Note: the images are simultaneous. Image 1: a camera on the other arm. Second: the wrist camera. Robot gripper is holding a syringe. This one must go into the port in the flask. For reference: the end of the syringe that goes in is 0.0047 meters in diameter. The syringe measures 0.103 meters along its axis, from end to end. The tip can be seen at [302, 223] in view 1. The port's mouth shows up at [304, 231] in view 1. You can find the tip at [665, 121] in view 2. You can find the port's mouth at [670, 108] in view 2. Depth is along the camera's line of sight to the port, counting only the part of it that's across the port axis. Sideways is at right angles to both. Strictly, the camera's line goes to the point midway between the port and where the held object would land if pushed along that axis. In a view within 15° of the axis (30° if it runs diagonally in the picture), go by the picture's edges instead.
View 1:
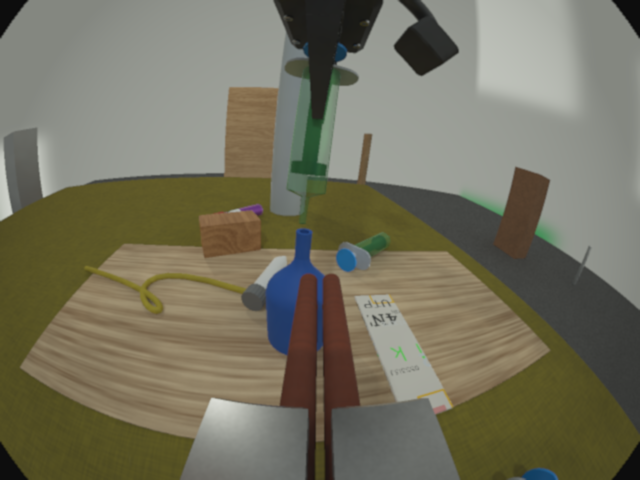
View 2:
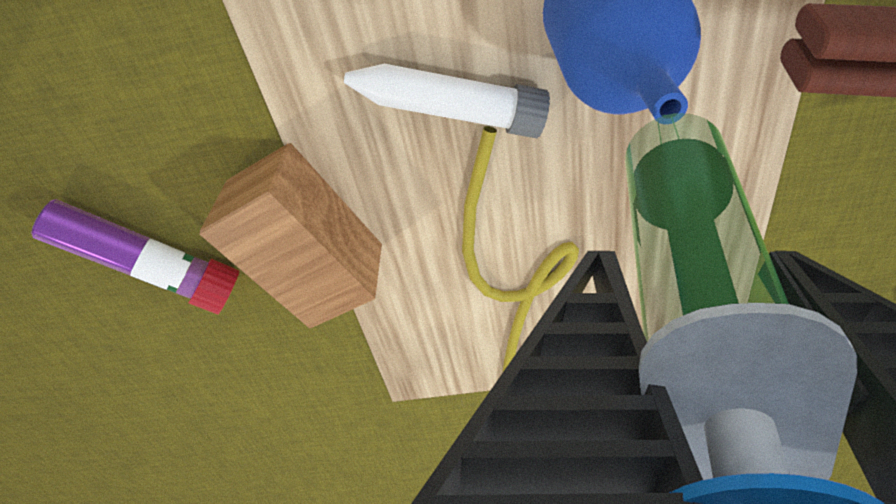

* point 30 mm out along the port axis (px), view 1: [309, 176]
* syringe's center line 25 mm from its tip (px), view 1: [307, 177]
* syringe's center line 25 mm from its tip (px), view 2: [677, 174]
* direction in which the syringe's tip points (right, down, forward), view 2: [0.18, -0.63, 0.76]
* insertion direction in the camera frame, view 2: [-0.02, -0.65, 0.76]
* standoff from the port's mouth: 4 mm
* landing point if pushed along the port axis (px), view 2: [660, 114]
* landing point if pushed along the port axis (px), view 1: [301, 229]

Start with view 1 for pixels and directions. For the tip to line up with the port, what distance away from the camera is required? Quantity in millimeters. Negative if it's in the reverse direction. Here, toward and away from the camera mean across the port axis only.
-2

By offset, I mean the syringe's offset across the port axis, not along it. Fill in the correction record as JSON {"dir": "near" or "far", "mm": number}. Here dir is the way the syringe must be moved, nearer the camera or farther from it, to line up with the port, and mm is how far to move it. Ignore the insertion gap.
{"dir": "near", "mm": 2}

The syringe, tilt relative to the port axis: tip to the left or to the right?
left

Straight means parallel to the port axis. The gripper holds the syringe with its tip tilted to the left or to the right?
The tip is tilted to the left.

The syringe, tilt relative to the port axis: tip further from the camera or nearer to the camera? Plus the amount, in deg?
11° nearer

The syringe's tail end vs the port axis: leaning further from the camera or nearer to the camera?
further
